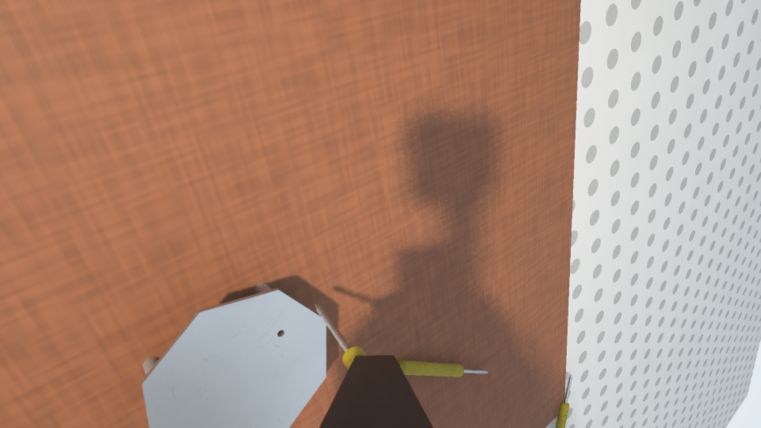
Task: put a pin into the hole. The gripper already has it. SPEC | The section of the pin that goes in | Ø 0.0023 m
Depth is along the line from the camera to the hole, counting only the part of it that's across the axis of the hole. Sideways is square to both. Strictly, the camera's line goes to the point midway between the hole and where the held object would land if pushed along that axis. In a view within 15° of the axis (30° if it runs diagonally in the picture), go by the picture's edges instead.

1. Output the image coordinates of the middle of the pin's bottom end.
(315, 303)

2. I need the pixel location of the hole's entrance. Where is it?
(280, 333)

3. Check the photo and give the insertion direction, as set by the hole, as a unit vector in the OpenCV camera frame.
[-0.59, -0.30, 0.75]

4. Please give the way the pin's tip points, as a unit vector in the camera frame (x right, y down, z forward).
[-0.48, -0.38, 0.79]

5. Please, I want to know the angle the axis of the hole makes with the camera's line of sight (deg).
41°

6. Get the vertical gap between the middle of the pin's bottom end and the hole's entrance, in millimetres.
2.5 mm

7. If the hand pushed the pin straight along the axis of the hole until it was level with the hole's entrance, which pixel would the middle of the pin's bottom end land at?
(312, 300)

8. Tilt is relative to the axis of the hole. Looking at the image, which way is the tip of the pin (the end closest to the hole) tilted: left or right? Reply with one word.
right

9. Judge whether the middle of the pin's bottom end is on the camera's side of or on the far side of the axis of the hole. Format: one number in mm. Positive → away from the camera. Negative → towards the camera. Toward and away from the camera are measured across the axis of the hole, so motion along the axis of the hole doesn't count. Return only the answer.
-0.4

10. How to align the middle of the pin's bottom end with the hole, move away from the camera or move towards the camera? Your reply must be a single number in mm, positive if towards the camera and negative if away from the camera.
-0.4

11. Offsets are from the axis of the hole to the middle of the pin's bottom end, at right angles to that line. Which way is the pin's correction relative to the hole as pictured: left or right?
Left
